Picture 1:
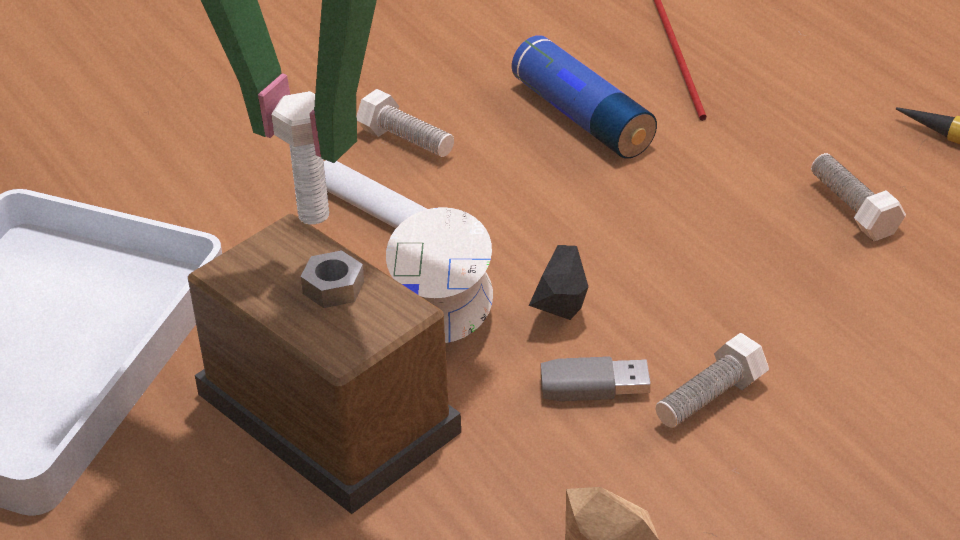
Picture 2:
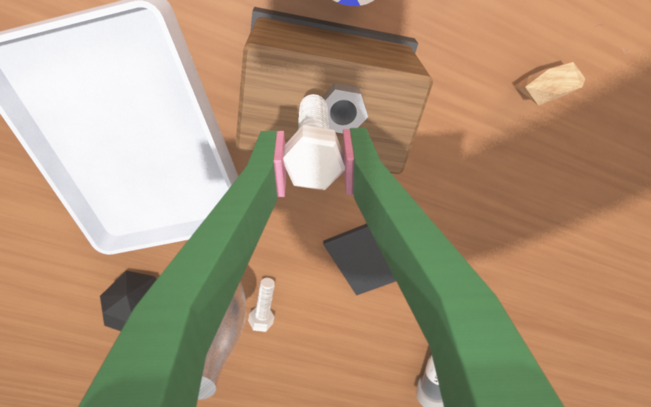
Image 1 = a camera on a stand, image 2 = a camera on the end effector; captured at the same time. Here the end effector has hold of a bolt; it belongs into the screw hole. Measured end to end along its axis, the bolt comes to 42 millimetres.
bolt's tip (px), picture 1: (313, 215)
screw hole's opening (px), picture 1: (331, 270)
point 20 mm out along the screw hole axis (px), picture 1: (326, 220)
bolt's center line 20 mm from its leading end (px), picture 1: (307, 164)
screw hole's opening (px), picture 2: (343, 112)
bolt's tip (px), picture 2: (313, 107)
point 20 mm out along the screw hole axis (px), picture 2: (346, 135)
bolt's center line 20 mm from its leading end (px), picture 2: (313, 132)
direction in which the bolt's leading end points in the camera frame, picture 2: [-0.03, -0.57, 0.82]
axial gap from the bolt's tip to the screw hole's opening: 11.9 mm
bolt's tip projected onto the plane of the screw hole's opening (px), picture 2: (313, 94)
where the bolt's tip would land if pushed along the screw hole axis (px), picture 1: (317, 244)
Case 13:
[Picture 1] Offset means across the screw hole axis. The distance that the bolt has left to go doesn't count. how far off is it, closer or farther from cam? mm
farther, 13.2 mm
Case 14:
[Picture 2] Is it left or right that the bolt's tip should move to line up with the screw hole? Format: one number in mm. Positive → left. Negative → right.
-10.8
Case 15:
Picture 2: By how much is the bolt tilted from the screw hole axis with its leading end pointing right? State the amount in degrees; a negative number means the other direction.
0
